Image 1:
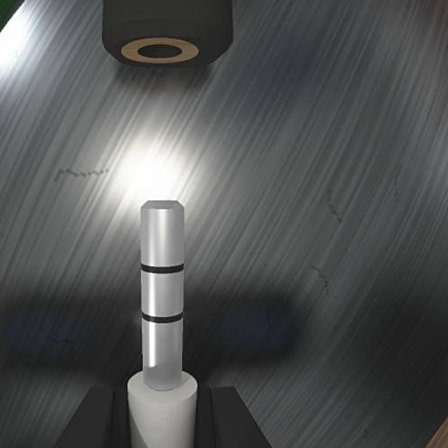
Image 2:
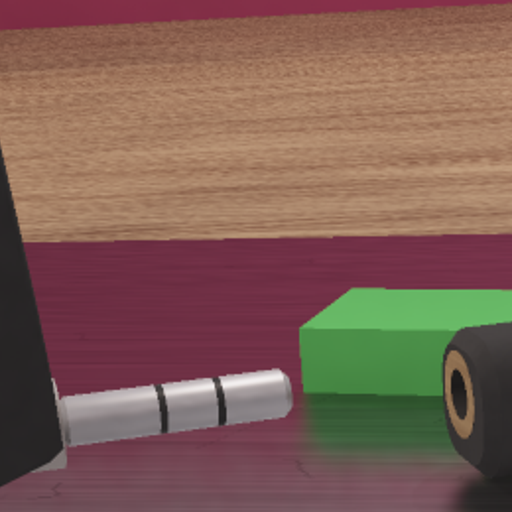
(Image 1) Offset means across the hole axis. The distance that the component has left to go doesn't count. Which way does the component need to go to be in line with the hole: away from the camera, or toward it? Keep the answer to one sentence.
It needs to go away from the camera.
